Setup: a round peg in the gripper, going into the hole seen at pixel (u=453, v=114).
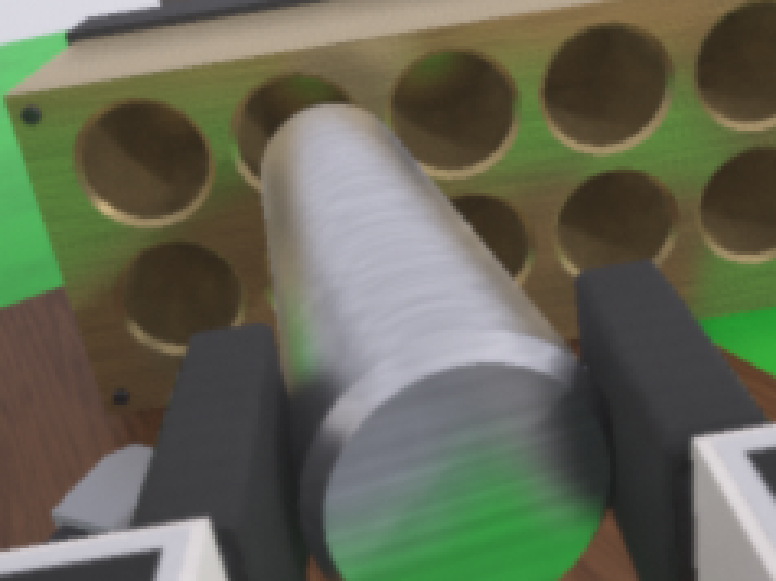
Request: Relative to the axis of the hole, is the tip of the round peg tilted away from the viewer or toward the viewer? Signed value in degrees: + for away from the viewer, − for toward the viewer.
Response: 5
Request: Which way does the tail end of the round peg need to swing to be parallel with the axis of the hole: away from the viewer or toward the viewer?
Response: away
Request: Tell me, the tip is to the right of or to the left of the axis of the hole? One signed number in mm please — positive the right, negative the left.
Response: -29
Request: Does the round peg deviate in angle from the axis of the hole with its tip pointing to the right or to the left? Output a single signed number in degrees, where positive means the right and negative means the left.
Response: -9
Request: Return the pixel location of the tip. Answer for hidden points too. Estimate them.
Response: (332, 172)
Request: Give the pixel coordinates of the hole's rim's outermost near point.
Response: (445, 54)
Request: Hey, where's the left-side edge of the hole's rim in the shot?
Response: (391, 124)
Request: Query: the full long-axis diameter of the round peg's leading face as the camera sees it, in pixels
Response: 124 px
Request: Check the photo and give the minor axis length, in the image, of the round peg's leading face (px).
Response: 117 px
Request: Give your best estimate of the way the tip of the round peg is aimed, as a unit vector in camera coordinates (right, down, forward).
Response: [-0.20, -0.22, 0.96]
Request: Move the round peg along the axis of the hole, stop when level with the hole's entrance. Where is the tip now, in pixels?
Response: (334, 131)
